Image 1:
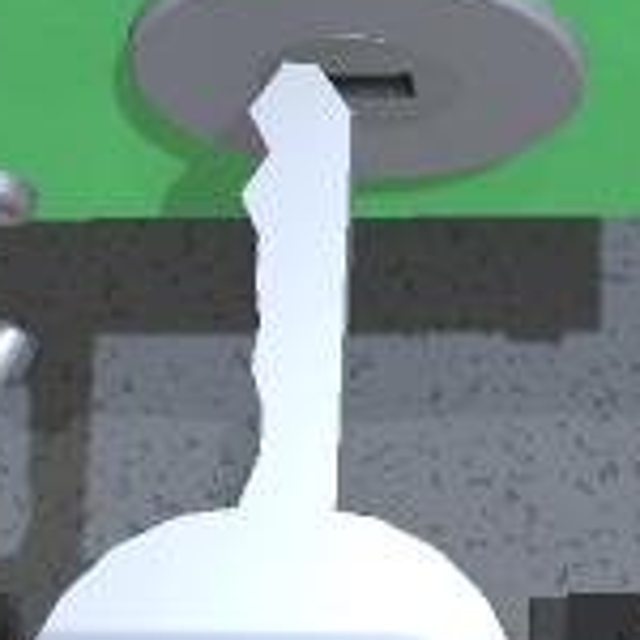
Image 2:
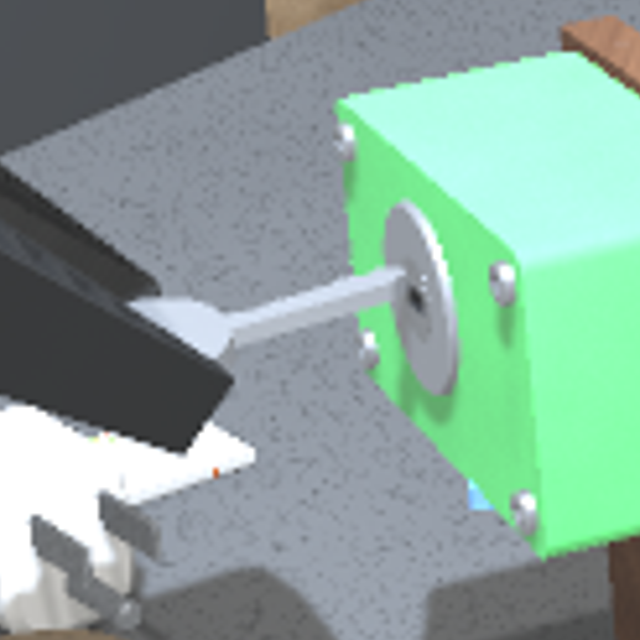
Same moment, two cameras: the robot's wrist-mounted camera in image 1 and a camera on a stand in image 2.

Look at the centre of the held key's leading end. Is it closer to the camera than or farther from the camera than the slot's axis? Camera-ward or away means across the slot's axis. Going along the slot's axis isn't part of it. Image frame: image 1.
Closer
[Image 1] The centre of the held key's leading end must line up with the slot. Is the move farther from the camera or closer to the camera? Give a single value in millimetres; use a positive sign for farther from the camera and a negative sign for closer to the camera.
+1.7
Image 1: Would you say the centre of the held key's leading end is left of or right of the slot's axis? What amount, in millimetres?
3.4 mm left
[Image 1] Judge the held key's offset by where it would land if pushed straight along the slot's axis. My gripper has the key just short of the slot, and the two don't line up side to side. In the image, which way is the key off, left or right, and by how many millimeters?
Left, 3.4 mm
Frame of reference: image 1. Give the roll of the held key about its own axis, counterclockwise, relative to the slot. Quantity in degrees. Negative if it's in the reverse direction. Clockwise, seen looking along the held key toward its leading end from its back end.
-1.9
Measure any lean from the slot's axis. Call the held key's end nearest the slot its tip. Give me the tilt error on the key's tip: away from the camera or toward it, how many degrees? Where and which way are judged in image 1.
Toward the camera, 3.6°
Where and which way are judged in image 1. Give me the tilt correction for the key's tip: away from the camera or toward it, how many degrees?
Away from the camera, 3.6°
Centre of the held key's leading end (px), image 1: (303, 72)
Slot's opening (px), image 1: (359, 85)
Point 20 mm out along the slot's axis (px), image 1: (346, 402)
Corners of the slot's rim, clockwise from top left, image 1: (300, 73), (411, 72), (417, 97), (308, 98)
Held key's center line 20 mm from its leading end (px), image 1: (288, 401)
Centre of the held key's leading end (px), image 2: (405, 278)
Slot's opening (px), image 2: (415, 299)
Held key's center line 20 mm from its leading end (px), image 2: (270, 317)
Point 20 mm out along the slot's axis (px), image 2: (279, 331)
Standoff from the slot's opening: 0.2 mm
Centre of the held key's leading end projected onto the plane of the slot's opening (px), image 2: (407, 277)
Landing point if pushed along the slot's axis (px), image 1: (303, 69)
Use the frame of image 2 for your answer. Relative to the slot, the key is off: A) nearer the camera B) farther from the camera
B
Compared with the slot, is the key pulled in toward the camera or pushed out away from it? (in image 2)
Pushed out
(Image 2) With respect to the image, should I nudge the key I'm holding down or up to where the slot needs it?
down
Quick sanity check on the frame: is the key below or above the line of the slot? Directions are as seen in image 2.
Above
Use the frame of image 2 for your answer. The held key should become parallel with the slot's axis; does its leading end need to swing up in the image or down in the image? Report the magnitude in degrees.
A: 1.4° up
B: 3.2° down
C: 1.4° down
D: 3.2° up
B
